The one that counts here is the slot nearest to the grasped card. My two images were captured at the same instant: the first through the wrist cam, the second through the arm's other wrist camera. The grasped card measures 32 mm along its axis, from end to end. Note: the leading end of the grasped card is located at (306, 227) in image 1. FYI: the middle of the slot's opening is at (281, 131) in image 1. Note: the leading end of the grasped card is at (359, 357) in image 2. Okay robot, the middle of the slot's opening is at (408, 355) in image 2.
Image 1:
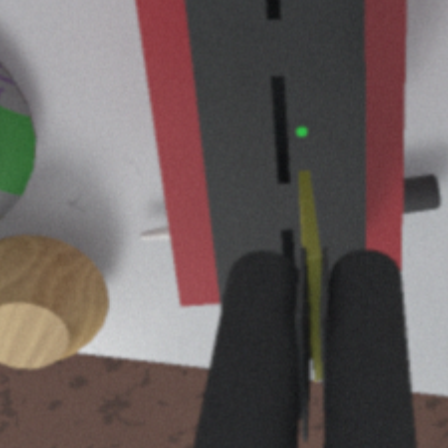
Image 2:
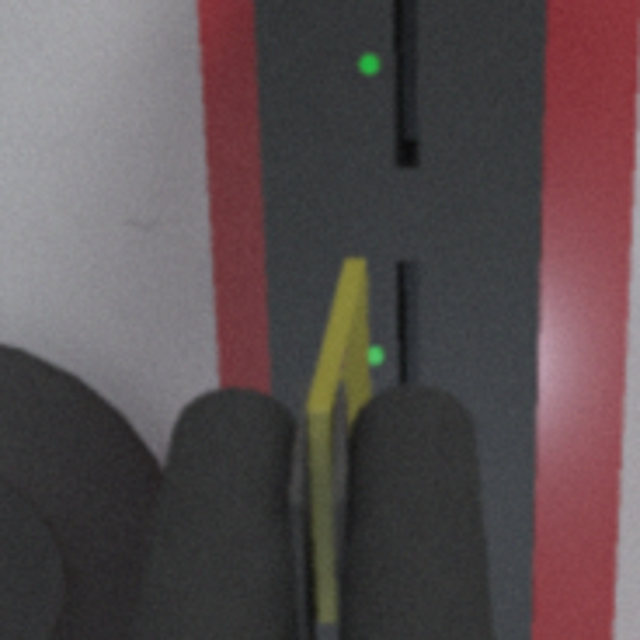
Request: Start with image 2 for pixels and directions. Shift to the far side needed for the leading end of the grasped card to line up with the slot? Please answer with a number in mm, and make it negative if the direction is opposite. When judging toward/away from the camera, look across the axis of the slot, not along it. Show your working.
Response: Image 2: leading end at (359, 357), slot at (408, 355)
Image 1: leading end at (306, 227), slot at (281, 131)
Let g be the gap along the axis, d the offset away from image 2's camera, and s the offset to the right in image 2
s ≈ -5.4 mm
In image 2 it looks 1.3 mm out along the axis: 0.39 g + 0.92 d + 0.03 s = 1.3
In image 1 it looks 18.2 mm out along the axis: 0.48 g - 0.85 d - 0.22 s = 18.2
Solving: g = 21.9 mm, d = -7.7 mm
Final answer: 7.7

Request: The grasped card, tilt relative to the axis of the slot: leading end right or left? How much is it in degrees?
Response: 2 degrees left

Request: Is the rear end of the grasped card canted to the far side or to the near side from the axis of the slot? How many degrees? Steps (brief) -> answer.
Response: If it were straight, the grasped card would be seen about 23° from end-on
It's seen about 29° from end-on
Its rear end leans 29 - 23 = 6° to the far side, so its leading end points to the near side
Final answer: 6 degrees to the far side
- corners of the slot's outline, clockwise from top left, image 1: (270, 76), (284, 75), (290, 183), (277, 184)
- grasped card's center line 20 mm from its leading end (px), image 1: (313, 282)
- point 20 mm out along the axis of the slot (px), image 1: (285, 184)
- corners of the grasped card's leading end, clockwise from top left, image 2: (345, 257), (365, 258), (372, 451), (353, 450)
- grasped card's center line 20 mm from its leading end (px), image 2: (338, 453)
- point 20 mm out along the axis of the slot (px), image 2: (393, 423)
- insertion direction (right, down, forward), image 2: [0.01, -0.41, 0.91]
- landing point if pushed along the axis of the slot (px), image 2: (379, 288)
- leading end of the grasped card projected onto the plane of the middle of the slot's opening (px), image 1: (300, 168)

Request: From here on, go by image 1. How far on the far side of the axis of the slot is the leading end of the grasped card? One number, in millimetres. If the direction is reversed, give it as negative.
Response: 8.8

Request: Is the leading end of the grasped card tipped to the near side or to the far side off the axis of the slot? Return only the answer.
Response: far side
